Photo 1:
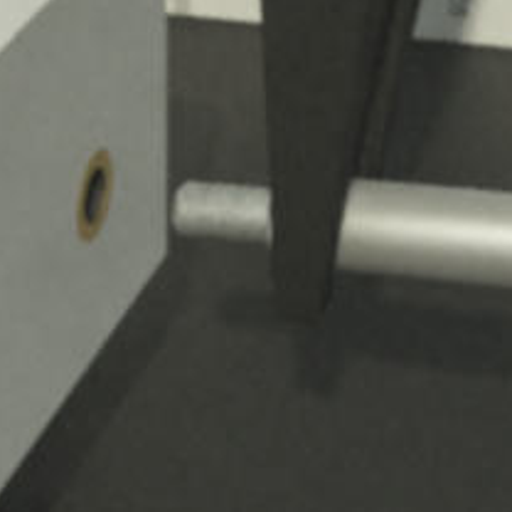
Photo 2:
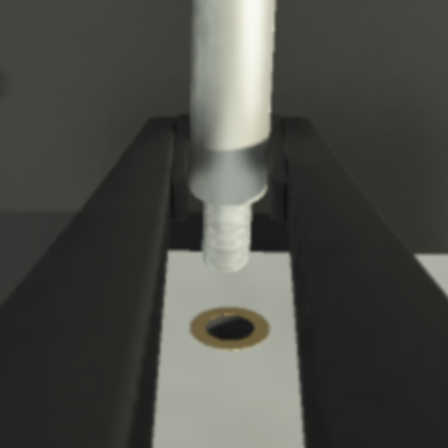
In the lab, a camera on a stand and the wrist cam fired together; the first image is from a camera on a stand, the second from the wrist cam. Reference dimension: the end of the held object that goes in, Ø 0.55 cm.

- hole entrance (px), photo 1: (94, 195)
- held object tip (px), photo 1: (179, 208)
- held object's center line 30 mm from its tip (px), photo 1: (474, 237)
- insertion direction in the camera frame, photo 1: [-0.92, -0.17, 0.34]
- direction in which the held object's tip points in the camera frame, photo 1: [-0.91, -0.08, 0.41]
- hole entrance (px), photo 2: (229, 328)
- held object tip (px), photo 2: (225, 263)
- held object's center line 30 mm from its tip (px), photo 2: (232, 37)
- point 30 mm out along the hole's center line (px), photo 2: (232, 99)
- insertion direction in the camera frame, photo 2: [0.00, 0.92, 0.39]
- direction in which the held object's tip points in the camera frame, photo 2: [-0.01, 0.87, 0.50]
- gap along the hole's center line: 8.9 mm
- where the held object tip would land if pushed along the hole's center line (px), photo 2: (224, 327)
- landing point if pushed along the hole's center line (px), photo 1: (96, 192)
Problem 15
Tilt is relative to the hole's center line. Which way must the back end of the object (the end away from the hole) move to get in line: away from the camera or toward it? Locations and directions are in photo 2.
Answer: Away from the camera
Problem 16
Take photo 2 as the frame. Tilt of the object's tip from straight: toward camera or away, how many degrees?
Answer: Away, 6.5°
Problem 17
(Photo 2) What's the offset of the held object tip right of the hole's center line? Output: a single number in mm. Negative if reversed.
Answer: -0.6
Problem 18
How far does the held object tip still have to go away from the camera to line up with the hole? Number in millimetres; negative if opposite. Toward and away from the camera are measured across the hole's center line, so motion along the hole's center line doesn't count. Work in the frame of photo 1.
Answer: -0.5
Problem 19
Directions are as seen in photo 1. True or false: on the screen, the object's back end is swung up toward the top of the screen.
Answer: True
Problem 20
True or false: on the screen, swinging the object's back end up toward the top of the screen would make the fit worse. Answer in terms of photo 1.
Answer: True
